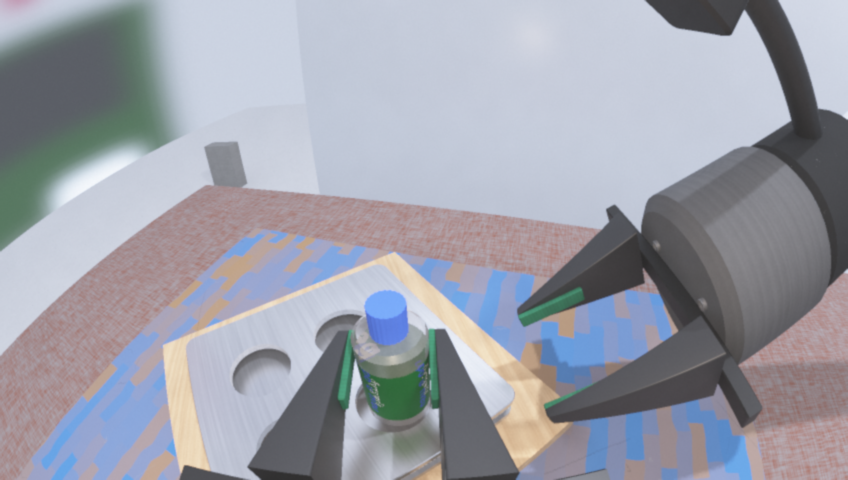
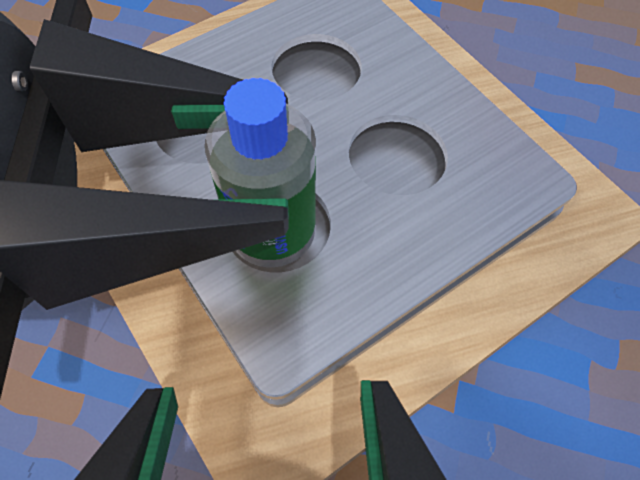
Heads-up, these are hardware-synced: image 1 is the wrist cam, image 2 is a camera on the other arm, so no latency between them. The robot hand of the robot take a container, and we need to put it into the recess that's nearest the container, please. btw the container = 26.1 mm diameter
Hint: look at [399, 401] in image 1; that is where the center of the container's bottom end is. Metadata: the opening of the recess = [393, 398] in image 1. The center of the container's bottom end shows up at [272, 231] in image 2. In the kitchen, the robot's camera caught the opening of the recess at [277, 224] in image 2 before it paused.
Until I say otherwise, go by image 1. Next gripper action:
Shift the container 2.4 mm left. Then push it straight in.
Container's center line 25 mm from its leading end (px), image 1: [394, 367]
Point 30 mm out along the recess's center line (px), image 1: [385, 356]
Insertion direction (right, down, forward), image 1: [0.03, 0.84, 0.55]
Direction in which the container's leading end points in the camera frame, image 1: [0.03, 0.84, 0.55]
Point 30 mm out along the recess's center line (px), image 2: [270, 167]
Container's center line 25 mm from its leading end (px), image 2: [266, 186]
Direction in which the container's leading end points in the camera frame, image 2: [-0.01, 0.46, 0.89]
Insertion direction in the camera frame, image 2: [-0.01, 0.46, 0.89]
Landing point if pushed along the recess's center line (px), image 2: [272, 231]
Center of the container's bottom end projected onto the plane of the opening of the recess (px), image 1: [399, 401]
